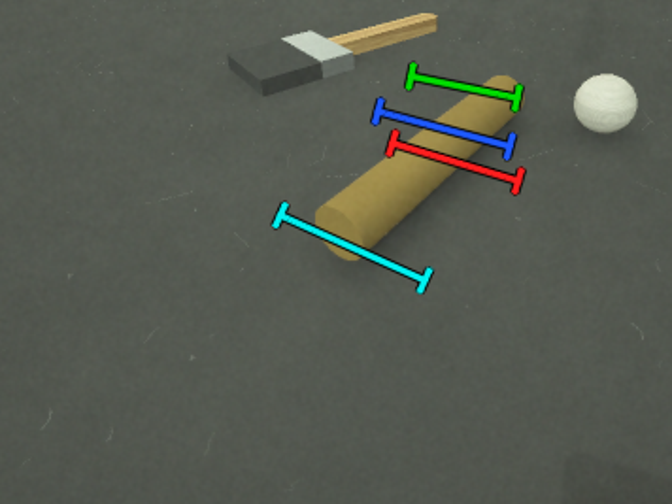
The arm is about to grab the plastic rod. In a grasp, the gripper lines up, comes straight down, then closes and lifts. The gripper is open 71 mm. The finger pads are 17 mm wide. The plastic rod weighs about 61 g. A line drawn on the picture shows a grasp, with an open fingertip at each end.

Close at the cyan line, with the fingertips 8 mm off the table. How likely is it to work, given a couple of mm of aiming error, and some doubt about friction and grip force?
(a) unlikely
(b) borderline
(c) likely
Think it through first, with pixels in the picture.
Open fingertips: (280, 215) and (424, 280)
Way in: clear.
The fingers overlap it by 17 mm from their tips.
Width at the pads: 24 mm
Once gripped, the pads press on it head-on.
Weight: about 61 g
Center of mass: (437, 150), 68 mm horizontally from the middle of where it's gripped
The pads can hold that.
Answer: c
